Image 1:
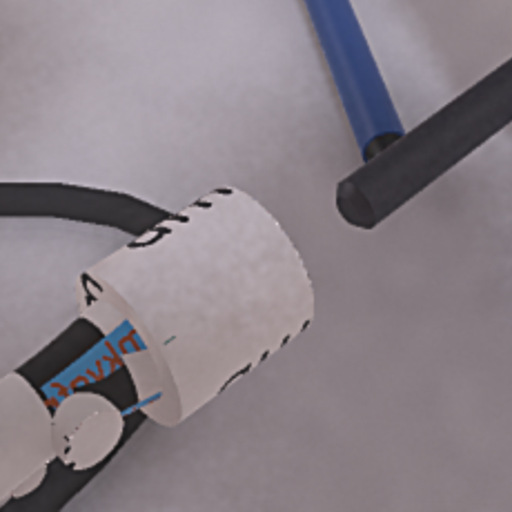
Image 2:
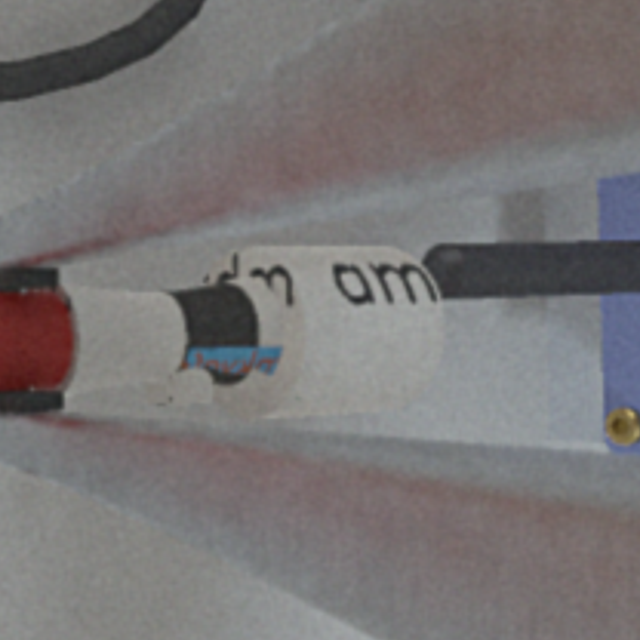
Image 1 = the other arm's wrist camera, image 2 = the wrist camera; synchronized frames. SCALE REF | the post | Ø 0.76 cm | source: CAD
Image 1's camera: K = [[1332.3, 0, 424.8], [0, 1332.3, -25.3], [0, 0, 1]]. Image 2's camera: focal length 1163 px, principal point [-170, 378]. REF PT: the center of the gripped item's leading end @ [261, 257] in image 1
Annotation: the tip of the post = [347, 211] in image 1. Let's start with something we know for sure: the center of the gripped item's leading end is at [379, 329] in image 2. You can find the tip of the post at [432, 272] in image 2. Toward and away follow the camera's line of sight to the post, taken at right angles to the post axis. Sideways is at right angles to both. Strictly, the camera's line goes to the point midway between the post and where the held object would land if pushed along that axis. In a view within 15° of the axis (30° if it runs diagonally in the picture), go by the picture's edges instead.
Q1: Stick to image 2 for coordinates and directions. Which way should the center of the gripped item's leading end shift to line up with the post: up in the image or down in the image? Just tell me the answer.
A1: up

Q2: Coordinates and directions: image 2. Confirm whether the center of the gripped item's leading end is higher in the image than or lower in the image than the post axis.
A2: lower

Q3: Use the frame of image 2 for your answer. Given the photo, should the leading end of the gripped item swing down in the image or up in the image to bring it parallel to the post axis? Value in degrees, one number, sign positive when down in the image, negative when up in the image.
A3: -1

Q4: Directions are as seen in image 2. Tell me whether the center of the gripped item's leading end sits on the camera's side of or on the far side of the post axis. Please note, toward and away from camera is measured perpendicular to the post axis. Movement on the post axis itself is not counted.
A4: camera's side

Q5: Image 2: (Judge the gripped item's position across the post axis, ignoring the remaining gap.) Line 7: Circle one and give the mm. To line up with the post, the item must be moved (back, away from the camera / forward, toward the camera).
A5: Back, away from the camera, 12.1 mm

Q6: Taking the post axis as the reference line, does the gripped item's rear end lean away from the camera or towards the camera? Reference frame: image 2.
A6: towards

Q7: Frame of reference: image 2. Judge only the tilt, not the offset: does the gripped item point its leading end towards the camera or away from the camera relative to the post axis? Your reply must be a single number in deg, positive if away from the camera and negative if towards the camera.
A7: 2
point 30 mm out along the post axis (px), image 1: [168, 345]
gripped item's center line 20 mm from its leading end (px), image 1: [118, 355]
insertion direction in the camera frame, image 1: [0.69, -0.44, 0.57]
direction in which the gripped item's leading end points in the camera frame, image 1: [0.70, -0.41, 0.59]
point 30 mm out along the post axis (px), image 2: [237, 277]
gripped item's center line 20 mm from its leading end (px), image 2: [237, 333]
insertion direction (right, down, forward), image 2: [0.96, -0.05, 0.28]
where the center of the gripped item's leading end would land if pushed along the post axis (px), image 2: [510, 323]
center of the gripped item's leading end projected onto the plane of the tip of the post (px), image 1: [379, 170]

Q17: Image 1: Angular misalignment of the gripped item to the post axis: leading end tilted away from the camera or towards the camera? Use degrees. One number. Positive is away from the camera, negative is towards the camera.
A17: 1

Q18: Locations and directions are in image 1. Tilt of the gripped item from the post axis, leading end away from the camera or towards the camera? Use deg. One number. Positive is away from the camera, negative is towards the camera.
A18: 1
